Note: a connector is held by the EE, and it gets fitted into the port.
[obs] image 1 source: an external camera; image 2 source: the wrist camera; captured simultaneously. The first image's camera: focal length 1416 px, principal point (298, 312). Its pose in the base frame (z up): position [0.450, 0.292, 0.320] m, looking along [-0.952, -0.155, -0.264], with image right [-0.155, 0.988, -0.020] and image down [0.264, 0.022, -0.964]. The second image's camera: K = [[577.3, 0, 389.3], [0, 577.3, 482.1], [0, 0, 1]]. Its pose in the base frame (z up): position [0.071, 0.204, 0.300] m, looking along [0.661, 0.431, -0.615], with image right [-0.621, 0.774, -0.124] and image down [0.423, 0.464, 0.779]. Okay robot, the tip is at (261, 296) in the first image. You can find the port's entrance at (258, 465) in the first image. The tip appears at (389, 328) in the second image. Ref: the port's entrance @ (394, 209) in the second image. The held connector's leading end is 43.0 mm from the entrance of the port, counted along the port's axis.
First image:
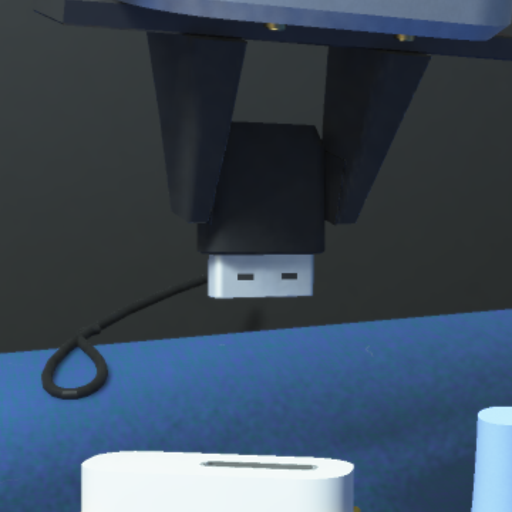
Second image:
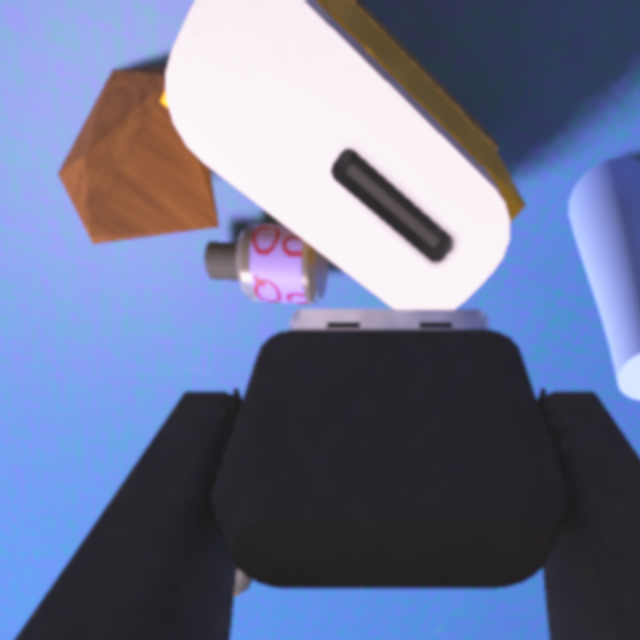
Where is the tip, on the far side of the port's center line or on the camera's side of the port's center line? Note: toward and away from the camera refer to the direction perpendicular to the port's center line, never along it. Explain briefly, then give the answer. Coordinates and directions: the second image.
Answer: The second image: tip at (389, 328), port at (394, 209)
The first image: tip at (261, 296), port at (258, 465)
Let g be the gap along the axis, d the offset away from the second image's camera, and s the offset to the right in the second image
s ≈ -1.2 mm
In the second image it looks 15.4 mm out along the axis: 0.3 g + 0.95 d + 0.02 s = 15.4
In the first image it looks 41.8 mm out along the axis: 0.98 g - 0.15 d + 0.09 s = 41.8
Solving: g = 43.2 mm, d = 2.6 mm
Final answer: Far side

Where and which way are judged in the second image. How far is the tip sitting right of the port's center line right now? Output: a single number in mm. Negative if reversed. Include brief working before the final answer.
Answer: Tip at (389, 328), port at (394, 209)
Gap along the axis ≈ 43.0 mm
Pushed straight in, it lands at (389, 223)
Its miss has a component of 6.0 px left
Scale that way ≈ 5.1 px/mm
Offset = 6.0 / 5.1 = 1.2 mm
Final answer: -1.2

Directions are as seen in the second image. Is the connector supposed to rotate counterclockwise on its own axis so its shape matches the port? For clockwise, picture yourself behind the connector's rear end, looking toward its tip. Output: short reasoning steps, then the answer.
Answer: Across its tip, its midline runs from (292, 328) to (486, 328)
Matched to the port, that would run from (308, 267) to (459, 380)
So it's rolled about 39° counterclockwise
Final answer: No
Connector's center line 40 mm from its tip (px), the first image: (262, 134)
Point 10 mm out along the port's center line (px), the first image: (259, 426)
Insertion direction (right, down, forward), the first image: [-0.01, 1.00, 0.07]
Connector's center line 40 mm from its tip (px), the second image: (390, 536)
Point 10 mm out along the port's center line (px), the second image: (395, 227)
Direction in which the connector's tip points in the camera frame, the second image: [0.00, -0.68, 0.74]
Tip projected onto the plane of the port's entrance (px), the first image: (259, 467)
